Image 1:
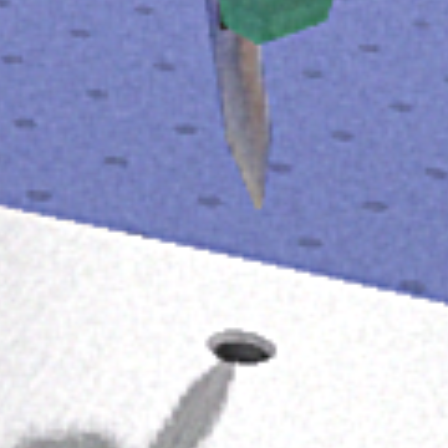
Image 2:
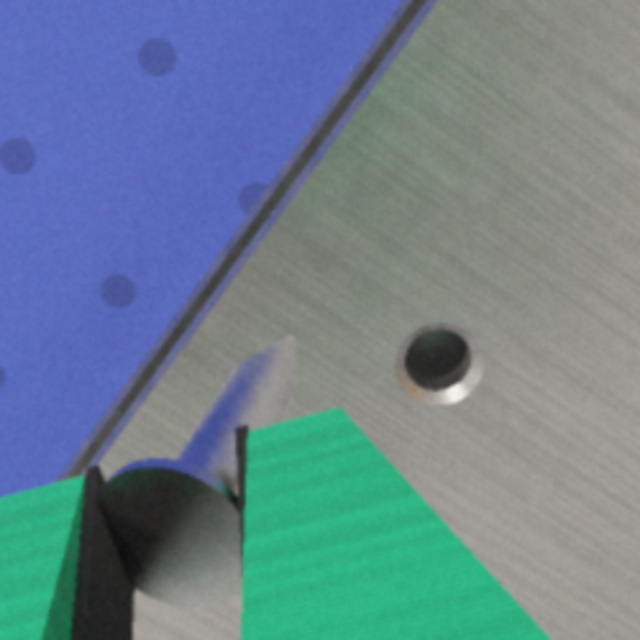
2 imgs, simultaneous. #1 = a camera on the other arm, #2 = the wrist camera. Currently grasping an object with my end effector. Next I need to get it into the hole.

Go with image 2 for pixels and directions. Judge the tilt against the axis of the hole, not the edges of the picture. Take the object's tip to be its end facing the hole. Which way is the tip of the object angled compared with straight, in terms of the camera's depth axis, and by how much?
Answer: Toward the camera, 5°

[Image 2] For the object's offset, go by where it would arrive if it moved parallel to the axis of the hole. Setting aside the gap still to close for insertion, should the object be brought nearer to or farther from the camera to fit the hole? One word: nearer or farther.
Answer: farther

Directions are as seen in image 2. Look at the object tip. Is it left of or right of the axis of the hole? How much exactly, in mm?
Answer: 11 mm left

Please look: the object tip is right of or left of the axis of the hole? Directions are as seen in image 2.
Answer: Left

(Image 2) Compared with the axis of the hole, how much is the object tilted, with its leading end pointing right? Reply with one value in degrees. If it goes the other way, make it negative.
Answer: 19

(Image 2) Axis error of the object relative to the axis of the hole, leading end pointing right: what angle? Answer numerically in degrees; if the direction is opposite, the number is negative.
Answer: 19

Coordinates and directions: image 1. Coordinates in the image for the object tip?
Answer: [258, 208]

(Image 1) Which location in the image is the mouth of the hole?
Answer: [241, 346]

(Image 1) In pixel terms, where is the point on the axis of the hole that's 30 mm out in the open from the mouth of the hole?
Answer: [276, 62]

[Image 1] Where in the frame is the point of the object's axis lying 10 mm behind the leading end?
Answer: [245, 111]

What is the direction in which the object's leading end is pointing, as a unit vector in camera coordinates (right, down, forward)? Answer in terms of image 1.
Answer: [0.13, 0.92, 0.37]

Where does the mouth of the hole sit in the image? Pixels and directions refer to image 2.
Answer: [439, 364]

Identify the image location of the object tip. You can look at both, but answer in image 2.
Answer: [291, 339]

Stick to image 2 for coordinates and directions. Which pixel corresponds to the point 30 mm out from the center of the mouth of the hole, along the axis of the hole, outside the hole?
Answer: [490, 536]

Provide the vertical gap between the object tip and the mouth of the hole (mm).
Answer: 9

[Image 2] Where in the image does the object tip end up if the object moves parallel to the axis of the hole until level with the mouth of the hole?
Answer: [288, 301]

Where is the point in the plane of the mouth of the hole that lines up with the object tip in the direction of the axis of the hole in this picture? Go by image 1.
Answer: [249, 283]
